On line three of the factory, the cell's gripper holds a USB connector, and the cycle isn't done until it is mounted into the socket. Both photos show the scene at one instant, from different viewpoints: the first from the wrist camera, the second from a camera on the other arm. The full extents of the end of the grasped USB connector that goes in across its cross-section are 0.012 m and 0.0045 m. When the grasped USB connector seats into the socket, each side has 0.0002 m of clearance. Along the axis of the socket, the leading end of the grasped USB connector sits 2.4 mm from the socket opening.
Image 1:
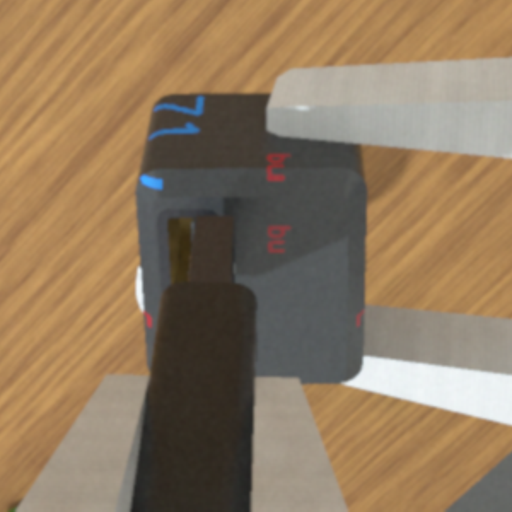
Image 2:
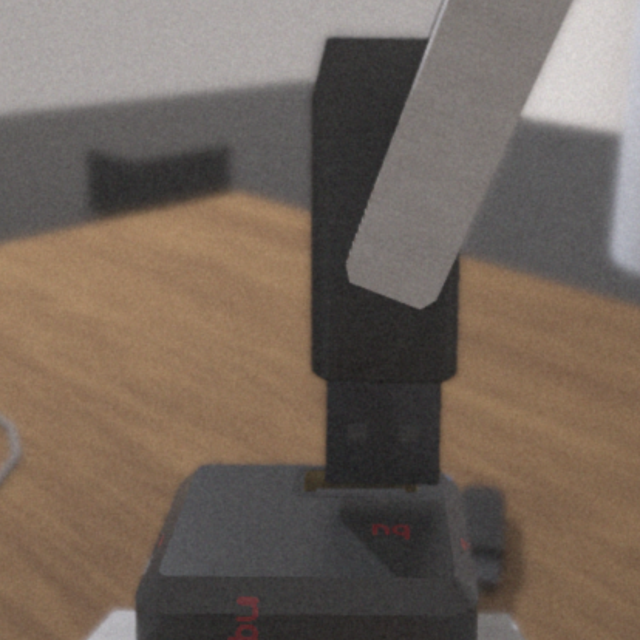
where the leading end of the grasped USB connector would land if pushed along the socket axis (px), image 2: [382, 495]
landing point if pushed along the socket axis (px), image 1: [216, 245]
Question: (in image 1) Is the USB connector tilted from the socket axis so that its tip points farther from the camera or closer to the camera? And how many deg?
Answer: 0°
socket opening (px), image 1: [190, 261]
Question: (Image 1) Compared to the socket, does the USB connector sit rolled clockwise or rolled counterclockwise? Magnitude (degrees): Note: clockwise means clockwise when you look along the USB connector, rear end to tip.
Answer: clockwise, 2°
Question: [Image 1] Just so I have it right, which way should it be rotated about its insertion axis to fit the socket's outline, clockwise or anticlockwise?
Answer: Anticlockwise
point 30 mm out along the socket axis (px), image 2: [363, 213]
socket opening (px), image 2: [360, 481]
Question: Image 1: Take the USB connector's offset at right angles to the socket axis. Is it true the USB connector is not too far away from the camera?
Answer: Yes
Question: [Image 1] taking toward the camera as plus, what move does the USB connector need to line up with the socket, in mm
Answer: -2.7 mm
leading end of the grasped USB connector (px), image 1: [215, 258]
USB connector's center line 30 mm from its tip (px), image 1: [196, 491]
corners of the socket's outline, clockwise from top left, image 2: [305, 470], [416, 471], [418, 492], [302, 491]
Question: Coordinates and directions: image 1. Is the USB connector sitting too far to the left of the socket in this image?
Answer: No
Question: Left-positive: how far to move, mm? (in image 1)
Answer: 2.8 mm
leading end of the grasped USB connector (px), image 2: [382, 474]
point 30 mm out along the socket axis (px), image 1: [165, 487]
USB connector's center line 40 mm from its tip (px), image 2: [387, 98]
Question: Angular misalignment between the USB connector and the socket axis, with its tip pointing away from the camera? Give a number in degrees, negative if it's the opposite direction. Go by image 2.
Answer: 0
